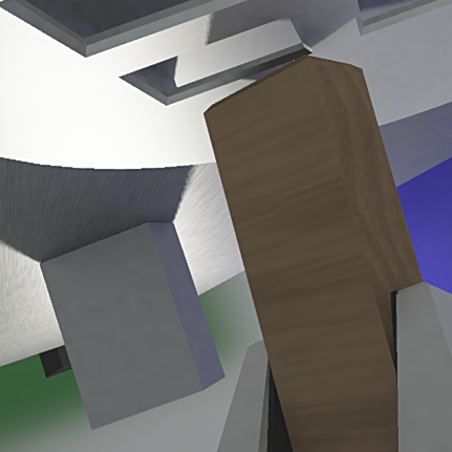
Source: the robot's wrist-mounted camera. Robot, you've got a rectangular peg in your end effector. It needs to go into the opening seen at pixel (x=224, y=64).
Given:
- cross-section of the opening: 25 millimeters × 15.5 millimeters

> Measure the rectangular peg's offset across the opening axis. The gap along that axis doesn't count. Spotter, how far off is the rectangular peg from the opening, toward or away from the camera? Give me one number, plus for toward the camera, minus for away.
-7.4 mm

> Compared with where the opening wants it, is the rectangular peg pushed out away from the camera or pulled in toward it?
Pushed out

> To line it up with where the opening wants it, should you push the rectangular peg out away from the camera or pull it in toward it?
Pull in

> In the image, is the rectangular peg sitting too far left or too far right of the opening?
Right

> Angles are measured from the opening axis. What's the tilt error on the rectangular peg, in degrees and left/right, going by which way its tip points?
3.9° right

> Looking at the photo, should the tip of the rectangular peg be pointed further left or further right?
It should be pointed further left.

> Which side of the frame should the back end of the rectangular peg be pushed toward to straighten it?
Right
